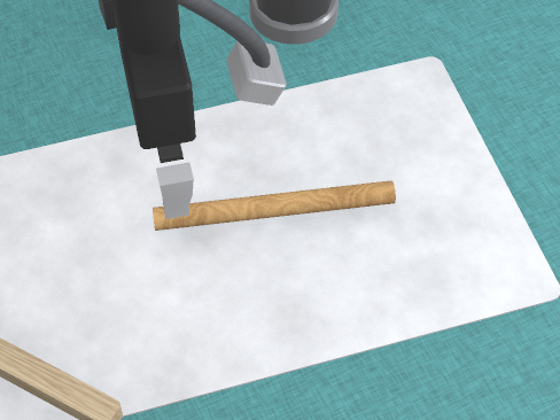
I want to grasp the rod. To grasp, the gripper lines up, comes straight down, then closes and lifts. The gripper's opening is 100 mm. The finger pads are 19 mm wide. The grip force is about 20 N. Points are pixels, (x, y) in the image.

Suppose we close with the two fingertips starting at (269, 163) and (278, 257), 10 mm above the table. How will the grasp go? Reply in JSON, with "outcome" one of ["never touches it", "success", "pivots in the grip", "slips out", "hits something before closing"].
{"outcome": "success"}
